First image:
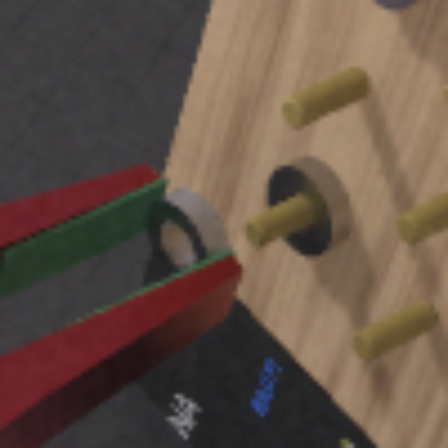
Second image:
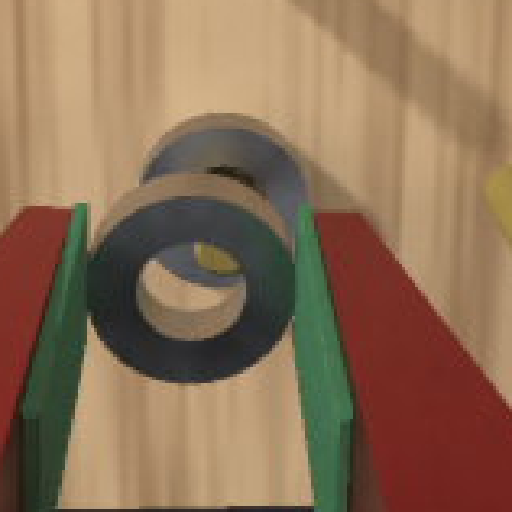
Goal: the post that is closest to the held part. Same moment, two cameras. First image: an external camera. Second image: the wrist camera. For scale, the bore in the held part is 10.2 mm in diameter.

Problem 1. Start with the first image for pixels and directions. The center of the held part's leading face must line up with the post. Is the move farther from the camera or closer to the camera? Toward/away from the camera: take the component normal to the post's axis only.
farther
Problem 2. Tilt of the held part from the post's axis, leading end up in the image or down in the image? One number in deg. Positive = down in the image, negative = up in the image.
-2.5
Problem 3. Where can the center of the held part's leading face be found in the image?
(200, 233)
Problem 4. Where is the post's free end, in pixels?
(252, 234)
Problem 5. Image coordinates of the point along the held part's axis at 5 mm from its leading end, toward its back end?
(180, 244)
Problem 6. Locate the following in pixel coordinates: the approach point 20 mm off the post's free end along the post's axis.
(174, 273)
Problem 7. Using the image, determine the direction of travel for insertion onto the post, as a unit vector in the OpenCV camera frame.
[0.83, -0.44, 0.35]
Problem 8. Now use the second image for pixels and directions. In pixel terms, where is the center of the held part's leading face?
(191, 263)
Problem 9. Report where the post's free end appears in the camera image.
(224, 250)
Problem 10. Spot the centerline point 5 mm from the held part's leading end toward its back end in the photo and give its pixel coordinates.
(191, 288)
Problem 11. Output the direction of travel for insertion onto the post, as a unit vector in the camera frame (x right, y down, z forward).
[-0.05, -0.23, 0.97]
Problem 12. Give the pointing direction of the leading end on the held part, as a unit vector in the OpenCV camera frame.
[-0.06, -0.29, 0.95]
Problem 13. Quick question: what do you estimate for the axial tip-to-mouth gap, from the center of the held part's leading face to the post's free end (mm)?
11.6 mm
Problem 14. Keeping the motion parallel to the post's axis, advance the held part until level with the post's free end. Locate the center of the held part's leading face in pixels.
(191, 219)
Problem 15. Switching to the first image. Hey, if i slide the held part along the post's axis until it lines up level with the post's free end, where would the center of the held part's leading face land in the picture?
(245, 211)
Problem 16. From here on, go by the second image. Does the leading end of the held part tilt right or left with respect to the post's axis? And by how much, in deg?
left, 0.5°
